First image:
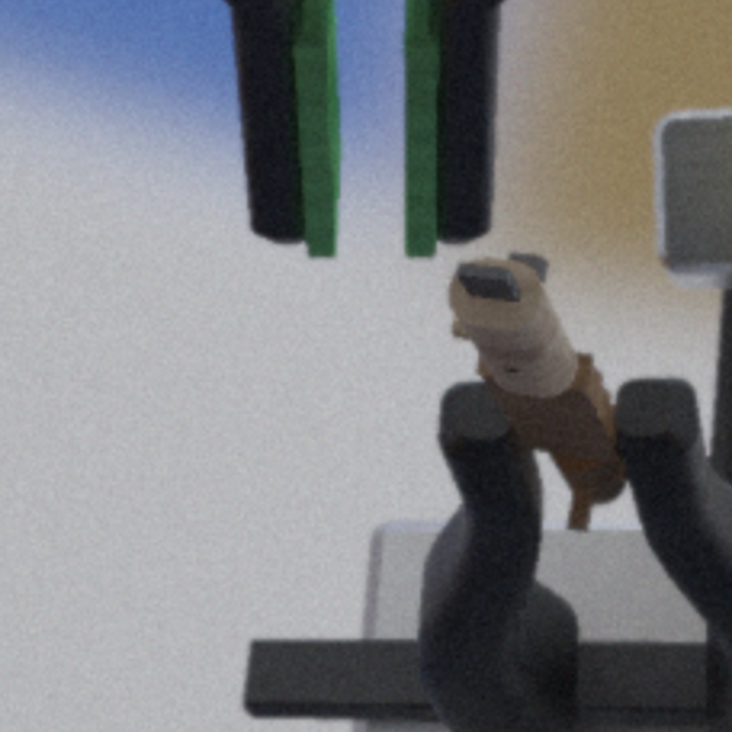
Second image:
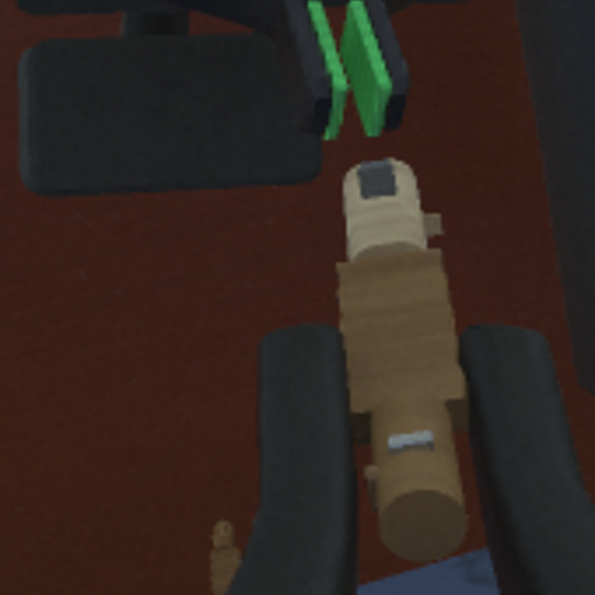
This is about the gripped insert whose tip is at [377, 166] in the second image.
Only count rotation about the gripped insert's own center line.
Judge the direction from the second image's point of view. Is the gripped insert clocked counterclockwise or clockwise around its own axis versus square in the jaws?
Counterclockwise
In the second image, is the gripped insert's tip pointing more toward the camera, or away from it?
Away
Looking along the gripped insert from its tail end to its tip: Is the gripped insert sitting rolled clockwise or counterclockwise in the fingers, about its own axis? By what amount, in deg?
10° counterclockwise
